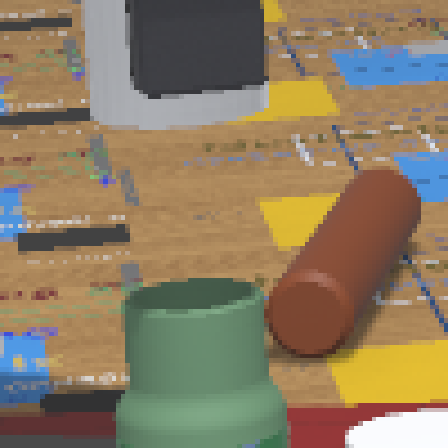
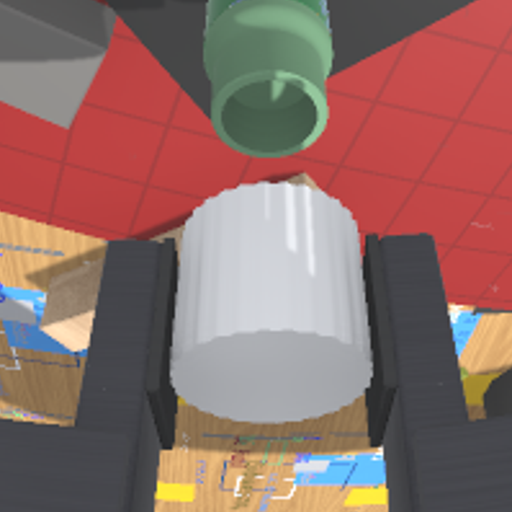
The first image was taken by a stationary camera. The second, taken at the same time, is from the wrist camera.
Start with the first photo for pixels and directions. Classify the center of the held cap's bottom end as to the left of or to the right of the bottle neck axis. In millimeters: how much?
0 mm
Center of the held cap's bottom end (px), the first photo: x=180, y=109
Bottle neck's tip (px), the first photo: x=192, y=295
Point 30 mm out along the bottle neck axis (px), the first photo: x=181, y=128
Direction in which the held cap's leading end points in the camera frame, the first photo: [0.05, 0.99, 0.16]
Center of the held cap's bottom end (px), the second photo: x=270, y=241
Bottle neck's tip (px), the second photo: x=269, y=118
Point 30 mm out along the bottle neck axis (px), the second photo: x=271, y=227
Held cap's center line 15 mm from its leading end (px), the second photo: x=271, y=309
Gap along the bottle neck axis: 33 mm
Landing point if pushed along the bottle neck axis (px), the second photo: x=268, y=118
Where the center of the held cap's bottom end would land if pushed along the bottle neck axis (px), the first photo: x=192, y=294
